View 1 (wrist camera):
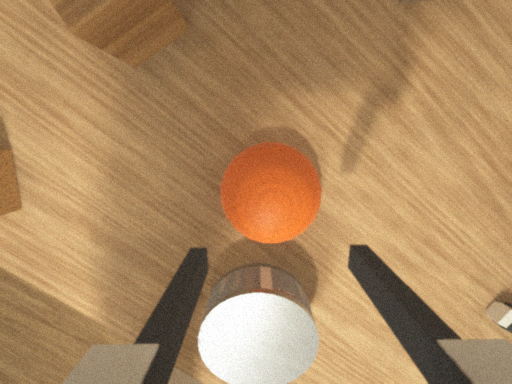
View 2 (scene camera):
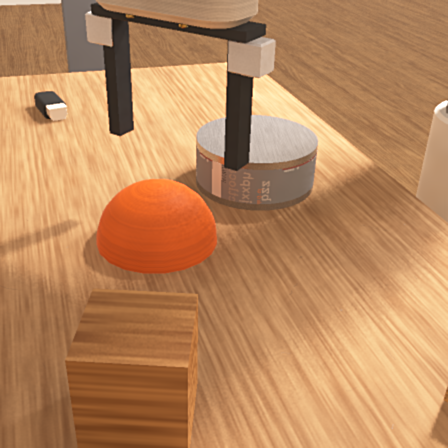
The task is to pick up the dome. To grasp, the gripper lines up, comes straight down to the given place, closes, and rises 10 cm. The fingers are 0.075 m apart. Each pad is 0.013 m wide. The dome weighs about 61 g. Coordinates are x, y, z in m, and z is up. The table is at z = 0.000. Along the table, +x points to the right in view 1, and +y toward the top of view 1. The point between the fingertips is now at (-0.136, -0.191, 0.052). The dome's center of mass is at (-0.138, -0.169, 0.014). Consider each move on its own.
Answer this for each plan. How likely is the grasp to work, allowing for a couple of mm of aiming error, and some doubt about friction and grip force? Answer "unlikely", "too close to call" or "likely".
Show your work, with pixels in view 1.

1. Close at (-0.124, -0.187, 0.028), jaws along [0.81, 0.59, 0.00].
Open fingertips: (245, 261) and (344, 198)
Their height above the table: 0.028 m
Way in: clear.
The fingers overlap it by 0.005 m from their tips.
They meet a corner or a slope.
That's too steep for friction to hold.
Answer: unlikely

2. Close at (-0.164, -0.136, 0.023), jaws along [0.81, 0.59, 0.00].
Open fingertips: (181, 185) and (280, 111)
Their height above the table: 0.023 m
Way in: clear.
Between the pads: nothing. They close 0.007 m to the side of it.
Answer: unlikely
